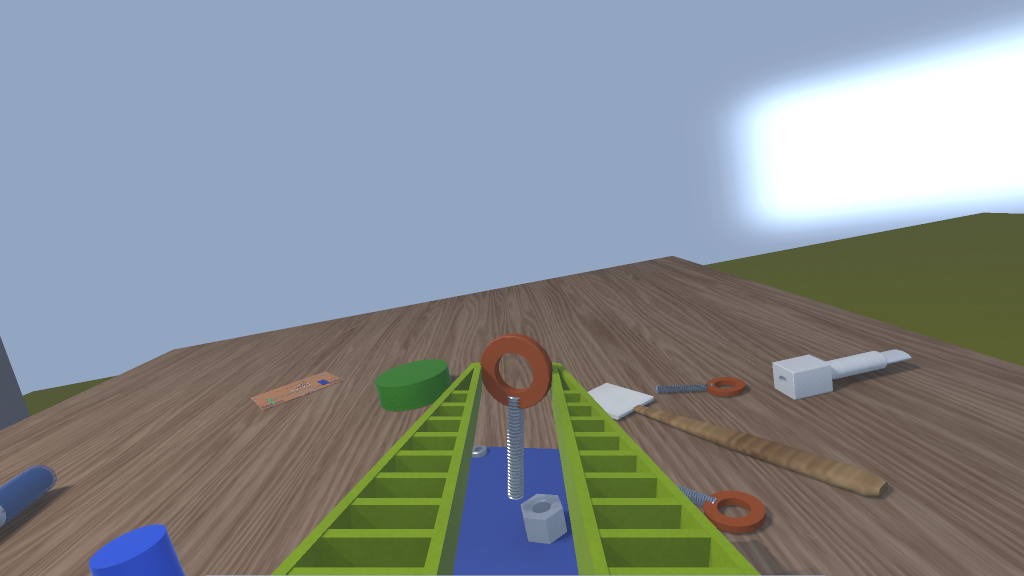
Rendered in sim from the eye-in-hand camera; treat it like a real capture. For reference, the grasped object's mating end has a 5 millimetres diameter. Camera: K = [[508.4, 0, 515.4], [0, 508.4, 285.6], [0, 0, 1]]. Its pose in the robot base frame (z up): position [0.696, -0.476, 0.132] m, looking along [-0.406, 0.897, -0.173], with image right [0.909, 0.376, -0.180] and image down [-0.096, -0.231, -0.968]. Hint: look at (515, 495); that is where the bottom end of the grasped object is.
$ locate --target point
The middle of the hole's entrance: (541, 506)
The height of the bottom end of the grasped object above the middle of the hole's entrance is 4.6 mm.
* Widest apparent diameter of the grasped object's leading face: 16 px
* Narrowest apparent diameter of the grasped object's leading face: 10 px
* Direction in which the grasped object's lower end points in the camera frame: [0.00, 0.98, 0.19]
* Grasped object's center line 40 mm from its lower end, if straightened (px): (490, 369)
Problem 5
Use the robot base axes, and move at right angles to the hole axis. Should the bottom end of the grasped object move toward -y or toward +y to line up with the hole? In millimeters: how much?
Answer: +y, 2 mm
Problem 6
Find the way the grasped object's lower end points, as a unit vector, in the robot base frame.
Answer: [-0.17, -0.06, -0.98]
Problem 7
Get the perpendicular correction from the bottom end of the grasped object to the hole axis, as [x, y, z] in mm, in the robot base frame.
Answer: [6.5, 2.4, 0.0]
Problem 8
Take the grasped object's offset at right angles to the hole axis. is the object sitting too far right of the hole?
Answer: no
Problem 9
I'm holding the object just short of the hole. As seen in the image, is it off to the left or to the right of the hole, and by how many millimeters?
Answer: To the left, 7 mm
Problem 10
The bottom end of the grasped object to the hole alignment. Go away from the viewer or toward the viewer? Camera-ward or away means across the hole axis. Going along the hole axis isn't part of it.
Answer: Toward
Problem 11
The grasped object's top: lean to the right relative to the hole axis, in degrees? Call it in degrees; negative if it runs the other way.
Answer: 10
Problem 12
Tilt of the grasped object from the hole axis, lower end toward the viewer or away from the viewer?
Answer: Away
